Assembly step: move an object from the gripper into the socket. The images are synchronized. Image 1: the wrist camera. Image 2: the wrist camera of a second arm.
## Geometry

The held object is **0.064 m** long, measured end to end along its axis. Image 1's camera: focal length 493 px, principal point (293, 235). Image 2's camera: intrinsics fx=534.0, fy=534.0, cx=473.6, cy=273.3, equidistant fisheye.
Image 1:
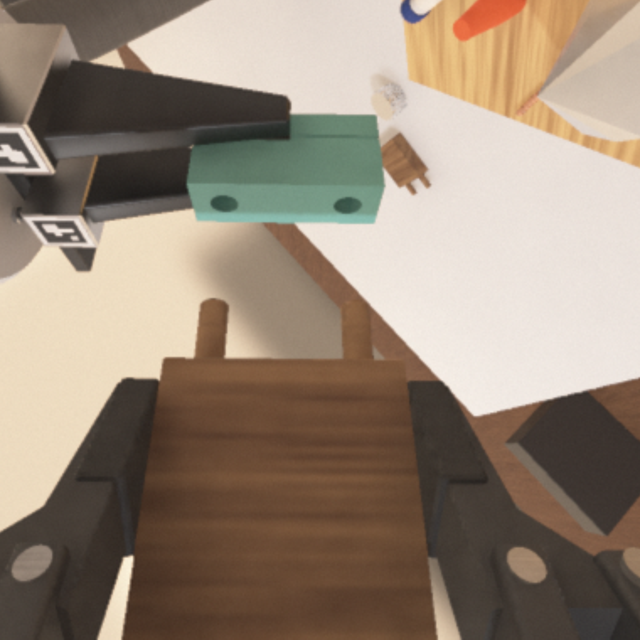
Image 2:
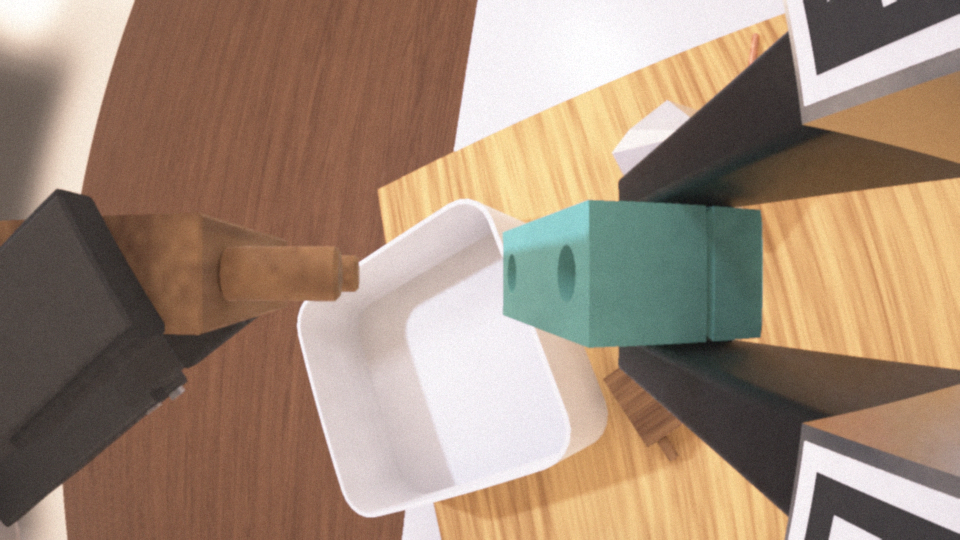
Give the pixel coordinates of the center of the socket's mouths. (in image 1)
(286, 204)
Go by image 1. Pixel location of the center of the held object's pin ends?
(284, 304)
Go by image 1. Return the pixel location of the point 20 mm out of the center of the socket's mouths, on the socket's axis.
(285, 272)
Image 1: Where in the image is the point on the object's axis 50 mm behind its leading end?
(281, 564)
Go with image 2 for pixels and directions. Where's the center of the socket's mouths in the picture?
(533, 273)
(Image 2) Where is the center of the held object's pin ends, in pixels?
(351, 273)
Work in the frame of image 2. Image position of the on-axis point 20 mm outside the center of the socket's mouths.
(405, 273)
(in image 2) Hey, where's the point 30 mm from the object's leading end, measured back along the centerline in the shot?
(168, 273)
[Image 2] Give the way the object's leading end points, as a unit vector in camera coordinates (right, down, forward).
[0.99, 0.00, 0.15]
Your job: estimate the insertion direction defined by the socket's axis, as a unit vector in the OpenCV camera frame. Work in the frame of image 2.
[0.99, 0.00, 0.15]
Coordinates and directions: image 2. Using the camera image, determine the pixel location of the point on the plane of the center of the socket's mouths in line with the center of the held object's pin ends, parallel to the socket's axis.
(533, 273)
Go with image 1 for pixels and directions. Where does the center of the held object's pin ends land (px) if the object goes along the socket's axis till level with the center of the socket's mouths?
(286, 204)
